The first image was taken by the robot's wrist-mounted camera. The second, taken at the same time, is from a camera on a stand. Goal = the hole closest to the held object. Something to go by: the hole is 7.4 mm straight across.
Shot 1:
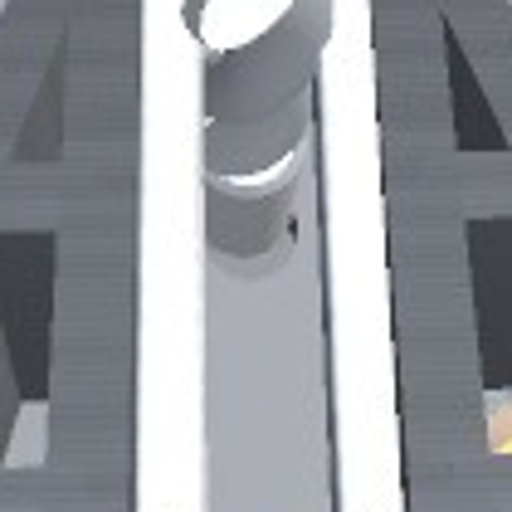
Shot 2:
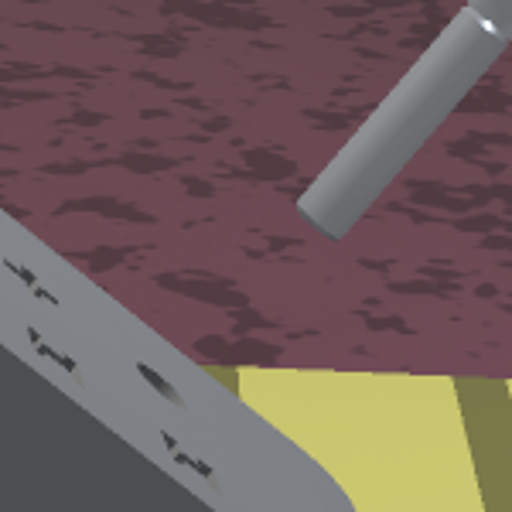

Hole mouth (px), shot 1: (250, 231)
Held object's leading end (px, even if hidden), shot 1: (243, 210)
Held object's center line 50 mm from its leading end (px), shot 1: (254, 58)
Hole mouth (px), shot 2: (162, 386)
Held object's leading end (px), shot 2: (314, 225)
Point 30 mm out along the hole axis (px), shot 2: (346, 186)
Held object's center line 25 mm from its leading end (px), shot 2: (465, 49)
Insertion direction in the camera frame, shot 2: [-0.65, 0.72, 0.22]
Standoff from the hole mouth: 24.3 mm
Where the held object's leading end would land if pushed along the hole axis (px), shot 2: (166, 385)
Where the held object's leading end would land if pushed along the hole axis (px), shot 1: (253, 258)
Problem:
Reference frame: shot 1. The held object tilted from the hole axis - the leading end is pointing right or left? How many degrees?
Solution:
Left, 2°
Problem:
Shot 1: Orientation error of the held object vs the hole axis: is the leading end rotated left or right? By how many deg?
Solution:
Left, 2°
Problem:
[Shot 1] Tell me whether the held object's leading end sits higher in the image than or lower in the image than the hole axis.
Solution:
Lower
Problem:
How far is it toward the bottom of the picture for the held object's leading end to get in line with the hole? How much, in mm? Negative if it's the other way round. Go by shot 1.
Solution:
-2.1
